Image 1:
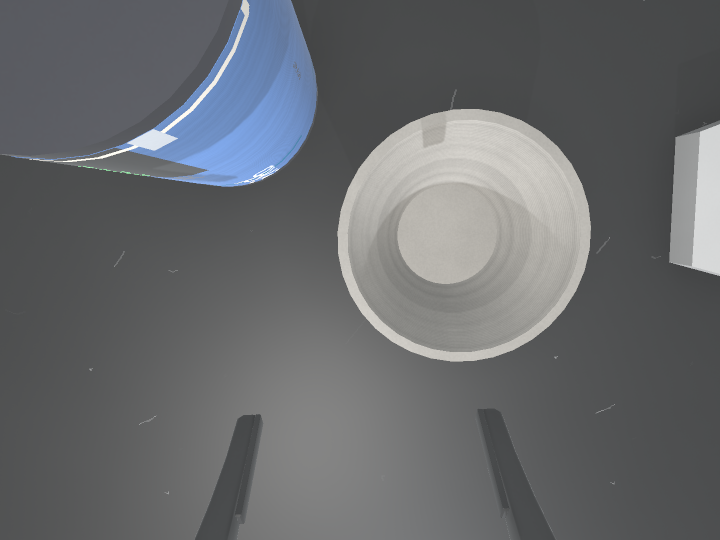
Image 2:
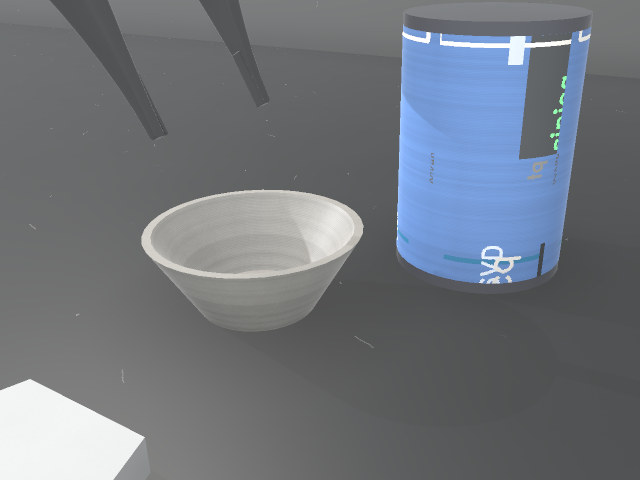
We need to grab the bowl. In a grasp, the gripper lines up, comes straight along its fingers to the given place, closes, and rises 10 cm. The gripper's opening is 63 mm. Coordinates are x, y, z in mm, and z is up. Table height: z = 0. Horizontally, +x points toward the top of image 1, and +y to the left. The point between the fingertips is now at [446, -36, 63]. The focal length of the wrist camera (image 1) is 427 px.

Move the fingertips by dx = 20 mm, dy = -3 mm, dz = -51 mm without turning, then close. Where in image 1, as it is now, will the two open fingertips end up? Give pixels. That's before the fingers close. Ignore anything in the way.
[296, 311] and [451, 306]

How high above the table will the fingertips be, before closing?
12 mm

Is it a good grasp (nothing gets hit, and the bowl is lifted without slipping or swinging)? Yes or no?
No

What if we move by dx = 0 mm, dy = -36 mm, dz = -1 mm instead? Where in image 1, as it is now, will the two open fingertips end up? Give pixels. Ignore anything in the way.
[383, 416] and [596, 411]

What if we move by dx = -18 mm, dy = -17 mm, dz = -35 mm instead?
[329, 417] and [495, 412]

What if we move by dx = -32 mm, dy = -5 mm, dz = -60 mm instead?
[306, 418] and [448, 415]

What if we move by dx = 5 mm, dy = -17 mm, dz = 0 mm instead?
[319, 404] and [534, 398]

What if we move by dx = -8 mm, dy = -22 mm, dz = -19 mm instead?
[341, 413] and [525, 409]

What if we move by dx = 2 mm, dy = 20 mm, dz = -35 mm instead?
[230, 369] and [398, 364]
